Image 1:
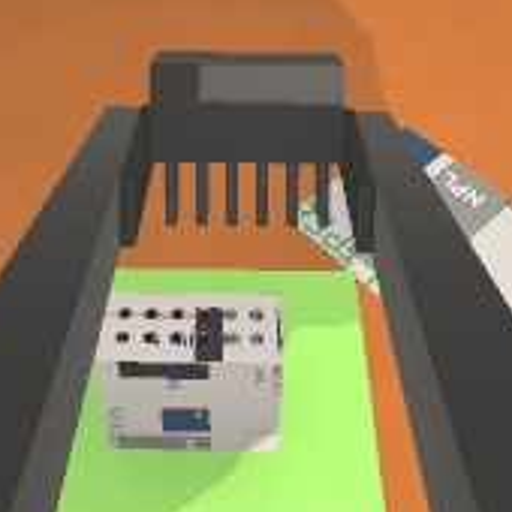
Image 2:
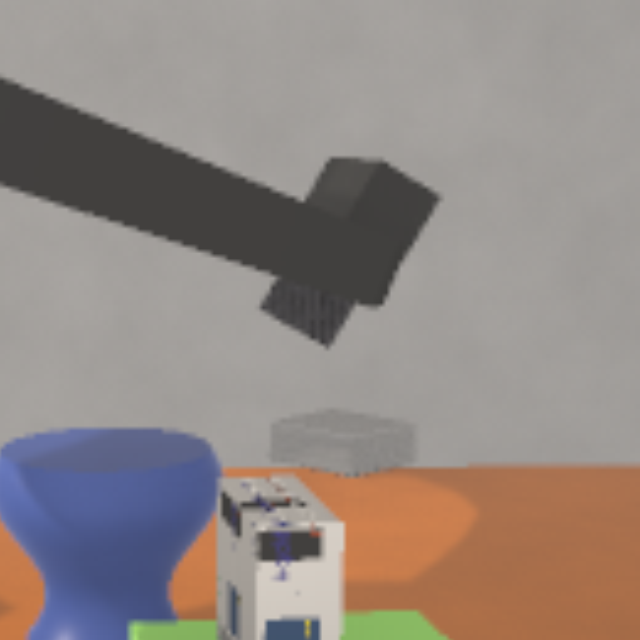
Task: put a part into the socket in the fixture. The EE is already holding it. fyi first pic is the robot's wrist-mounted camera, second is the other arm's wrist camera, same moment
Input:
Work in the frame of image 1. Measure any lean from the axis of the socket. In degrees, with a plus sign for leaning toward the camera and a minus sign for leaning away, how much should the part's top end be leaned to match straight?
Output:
+31°
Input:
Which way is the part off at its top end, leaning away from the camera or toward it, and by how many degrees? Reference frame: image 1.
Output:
Away from the camera, 31°
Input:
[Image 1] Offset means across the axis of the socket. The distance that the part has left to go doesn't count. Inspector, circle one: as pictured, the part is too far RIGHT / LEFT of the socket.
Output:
Right
